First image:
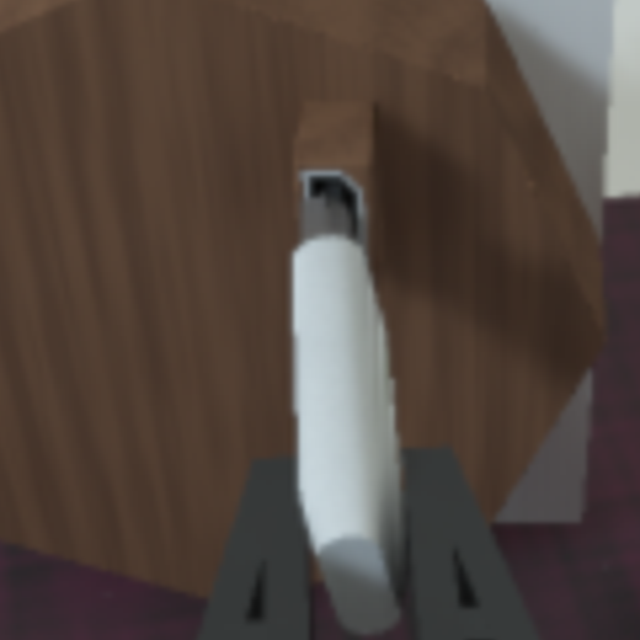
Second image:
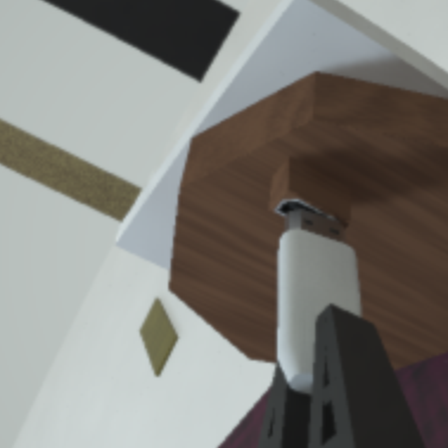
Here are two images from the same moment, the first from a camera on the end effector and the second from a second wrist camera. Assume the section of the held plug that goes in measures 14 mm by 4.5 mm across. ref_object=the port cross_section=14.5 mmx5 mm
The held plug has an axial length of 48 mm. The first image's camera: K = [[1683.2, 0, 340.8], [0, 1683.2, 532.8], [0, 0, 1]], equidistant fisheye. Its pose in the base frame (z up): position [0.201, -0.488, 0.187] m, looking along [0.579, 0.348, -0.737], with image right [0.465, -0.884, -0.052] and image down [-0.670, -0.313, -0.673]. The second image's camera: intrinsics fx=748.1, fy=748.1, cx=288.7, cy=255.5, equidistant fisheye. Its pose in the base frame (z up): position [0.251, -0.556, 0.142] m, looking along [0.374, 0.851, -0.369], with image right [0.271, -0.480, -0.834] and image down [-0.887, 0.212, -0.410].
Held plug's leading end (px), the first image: [337, 246]
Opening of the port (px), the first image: [336, 230]
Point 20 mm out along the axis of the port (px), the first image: [320, 356]
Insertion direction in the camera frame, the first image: [0.07, -0.74, 0.67]
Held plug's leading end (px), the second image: [316, 222]
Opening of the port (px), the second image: [310, 217]
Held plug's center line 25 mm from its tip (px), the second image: [320, 299]
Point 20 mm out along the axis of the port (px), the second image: [306, 284]
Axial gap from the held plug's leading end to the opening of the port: 0.4 mm
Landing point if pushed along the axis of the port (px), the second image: [316, 220]
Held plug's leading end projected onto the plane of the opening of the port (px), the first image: [337, 243]

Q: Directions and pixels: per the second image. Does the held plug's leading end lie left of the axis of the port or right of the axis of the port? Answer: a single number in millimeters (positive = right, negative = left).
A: +1.5

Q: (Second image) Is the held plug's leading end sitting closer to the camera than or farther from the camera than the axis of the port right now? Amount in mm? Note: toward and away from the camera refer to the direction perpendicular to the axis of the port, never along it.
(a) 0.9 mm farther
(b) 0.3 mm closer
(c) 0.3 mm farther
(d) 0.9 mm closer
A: a

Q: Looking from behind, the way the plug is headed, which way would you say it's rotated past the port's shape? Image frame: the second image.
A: Counterclockwise.

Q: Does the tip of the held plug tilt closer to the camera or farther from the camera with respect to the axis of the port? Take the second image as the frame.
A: Farther

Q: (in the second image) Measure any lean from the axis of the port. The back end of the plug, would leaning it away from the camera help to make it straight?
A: Yes

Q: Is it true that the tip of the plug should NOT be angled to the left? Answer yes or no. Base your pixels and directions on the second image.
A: yes

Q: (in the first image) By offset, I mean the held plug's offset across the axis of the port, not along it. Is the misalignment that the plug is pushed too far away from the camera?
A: Yes

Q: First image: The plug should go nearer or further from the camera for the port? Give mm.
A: Nearer, 1.8 mm.
